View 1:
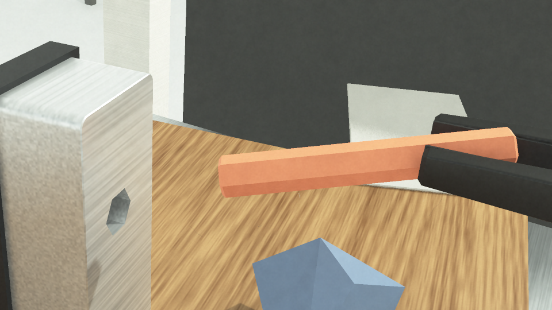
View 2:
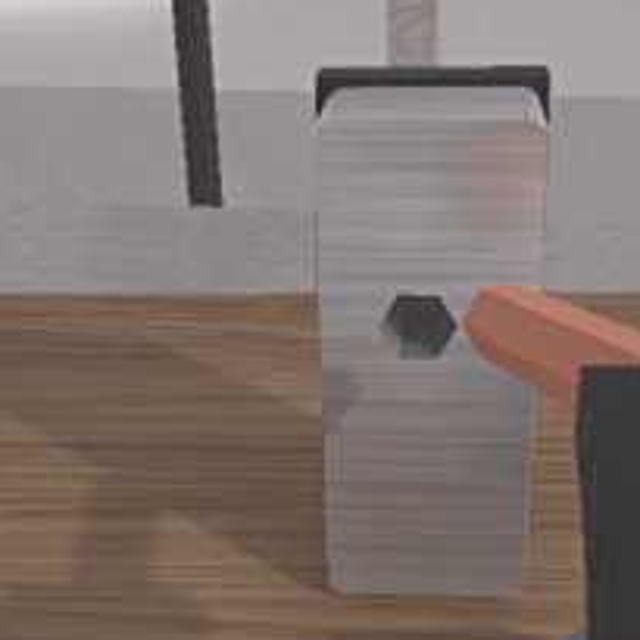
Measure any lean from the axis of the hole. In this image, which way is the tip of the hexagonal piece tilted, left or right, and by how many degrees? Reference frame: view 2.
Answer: Left, 19 degrees
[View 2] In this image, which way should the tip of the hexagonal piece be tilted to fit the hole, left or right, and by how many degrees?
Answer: Right, 19 degrees
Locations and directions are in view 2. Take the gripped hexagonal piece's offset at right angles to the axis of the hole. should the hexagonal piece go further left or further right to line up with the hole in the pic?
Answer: further left
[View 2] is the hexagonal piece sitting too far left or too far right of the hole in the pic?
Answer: too far right
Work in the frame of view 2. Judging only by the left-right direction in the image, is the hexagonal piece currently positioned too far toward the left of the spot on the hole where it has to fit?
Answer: No
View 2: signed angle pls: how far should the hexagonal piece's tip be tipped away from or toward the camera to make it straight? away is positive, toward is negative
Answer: -11°
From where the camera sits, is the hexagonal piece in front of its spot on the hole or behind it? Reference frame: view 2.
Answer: in front
